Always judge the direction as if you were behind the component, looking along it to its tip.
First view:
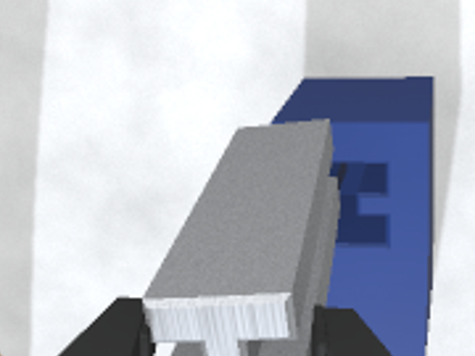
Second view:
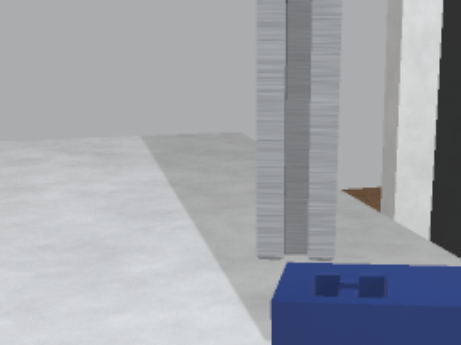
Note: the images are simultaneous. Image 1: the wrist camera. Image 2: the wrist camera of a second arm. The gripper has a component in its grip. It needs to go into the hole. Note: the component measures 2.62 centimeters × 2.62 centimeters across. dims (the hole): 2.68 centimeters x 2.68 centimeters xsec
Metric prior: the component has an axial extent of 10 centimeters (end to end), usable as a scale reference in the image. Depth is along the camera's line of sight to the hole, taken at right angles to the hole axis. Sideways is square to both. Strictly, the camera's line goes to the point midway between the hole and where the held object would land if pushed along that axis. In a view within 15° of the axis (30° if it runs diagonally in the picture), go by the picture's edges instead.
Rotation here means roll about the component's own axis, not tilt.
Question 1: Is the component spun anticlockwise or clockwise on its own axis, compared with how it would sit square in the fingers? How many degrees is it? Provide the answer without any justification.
11 deg anticlockwise
